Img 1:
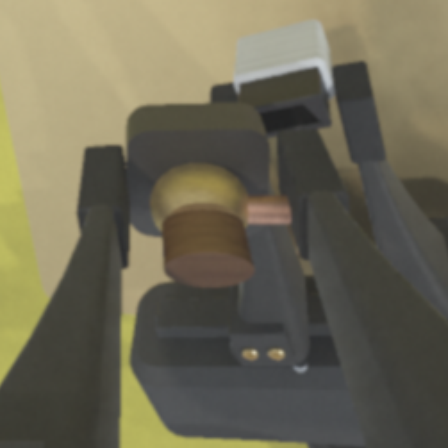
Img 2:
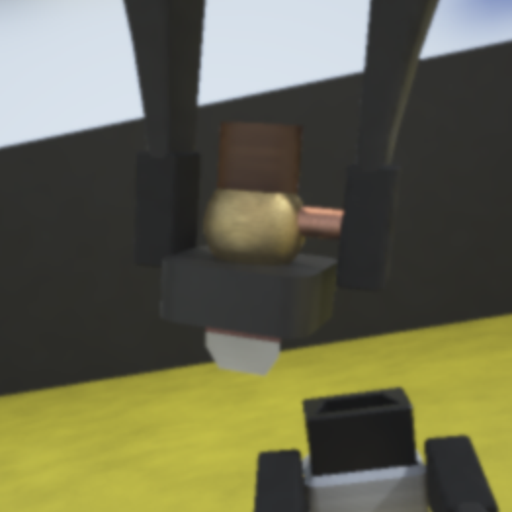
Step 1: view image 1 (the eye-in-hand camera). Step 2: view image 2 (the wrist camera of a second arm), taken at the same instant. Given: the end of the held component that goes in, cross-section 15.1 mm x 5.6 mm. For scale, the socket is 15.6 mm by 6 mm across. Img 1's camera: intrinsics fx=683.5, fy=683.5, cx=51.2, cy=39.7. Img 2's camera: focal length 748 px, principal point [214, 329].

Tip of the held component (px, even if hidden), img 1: [189, 130]
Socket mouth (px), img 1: [283, 119]
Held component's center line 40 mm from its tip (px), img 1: [204, 242]
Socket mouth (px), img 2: [355, 402]
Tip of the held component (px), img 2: [244, 369]
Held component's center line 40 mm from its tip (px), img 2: [258, 165]
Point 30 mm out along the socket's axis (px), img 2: [339, 249]
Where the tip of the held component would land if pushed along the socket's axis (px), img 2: [249, 400]
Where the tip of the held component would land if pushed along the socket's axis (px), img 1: [192, 113]

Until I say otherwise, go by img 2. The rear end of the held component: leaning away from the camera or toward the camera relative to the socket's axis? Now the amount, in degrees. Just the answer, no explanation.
Away, 4°

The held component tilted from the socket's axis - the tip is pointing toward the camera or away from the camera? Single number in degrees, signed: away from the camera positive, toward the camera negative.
-4

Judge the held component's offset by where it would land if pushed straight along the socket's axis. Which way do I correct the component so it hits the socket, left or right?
right

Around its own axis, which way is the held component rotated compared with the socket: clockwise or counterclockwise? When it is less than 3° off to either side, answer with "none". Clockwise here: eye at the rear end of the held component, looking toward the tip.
Clockwise

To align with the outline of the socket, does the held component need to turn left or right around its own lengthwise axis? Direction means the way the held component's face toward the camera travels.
Right

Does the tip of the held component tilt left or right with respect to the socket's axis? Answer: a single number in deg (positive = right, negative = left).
-12

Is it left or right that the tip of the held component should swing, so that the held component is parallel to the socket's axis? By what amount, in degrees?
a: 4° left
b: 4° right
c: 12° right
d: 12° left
c

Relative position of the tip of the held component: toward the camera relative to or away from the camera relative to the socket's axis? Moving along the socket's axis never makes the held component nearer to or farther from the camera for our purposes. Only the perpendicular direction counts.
Away

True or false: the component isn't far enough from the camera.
False

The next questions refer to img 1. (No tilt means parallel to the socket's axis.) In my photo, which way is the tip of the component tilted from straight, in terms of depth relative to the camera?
Away from the camera

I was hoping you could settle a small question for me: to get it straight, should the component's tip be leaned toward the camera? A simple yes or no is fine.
Yes
